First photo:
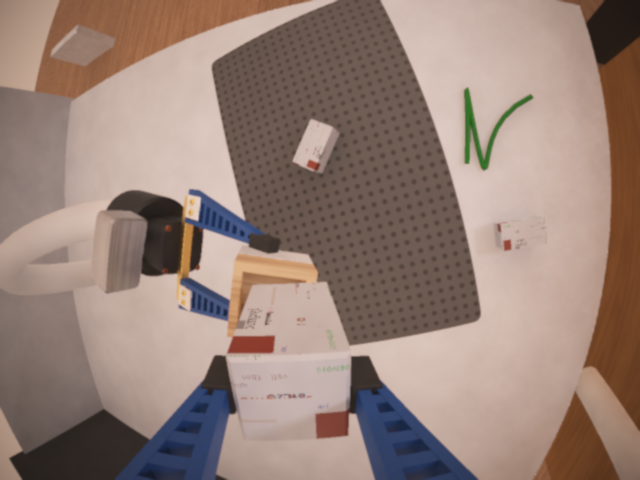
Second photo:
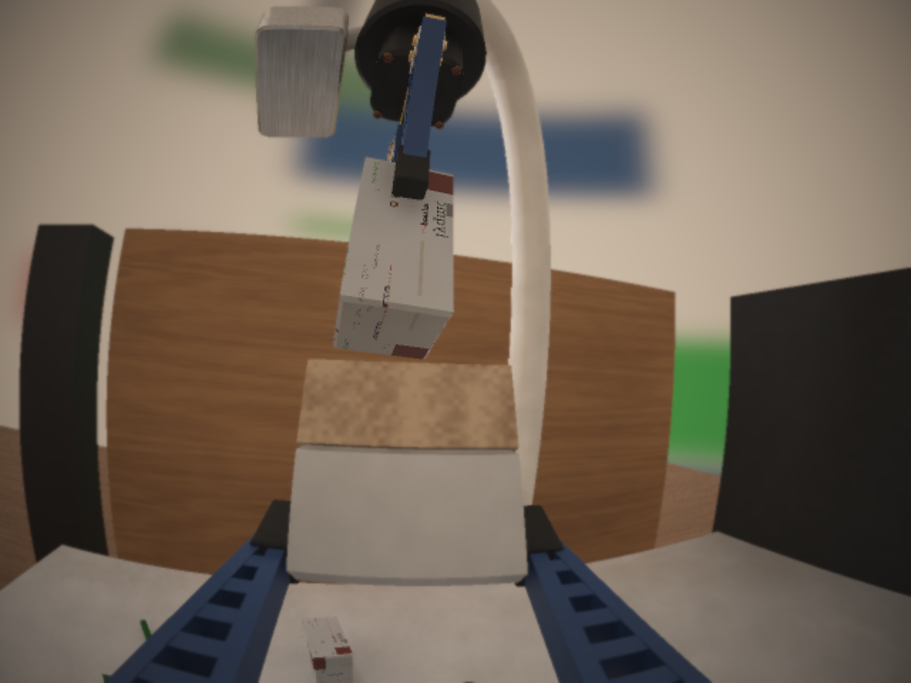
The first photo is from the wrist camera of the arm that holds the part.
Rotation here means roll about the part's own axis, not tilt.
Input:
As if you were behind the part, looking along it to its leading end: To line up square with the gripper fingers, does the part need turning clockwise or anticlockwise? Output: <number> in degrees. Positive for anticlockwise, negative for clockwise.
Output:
-3.1
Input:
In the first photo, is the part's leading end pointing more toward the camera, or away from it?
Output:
Away
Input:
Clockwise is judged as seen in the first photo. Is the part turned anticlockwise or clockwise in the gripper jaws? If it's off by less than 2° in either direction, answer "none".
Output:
Anticlockwise
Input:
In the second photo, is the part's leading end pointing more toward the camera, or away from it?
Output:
Toward
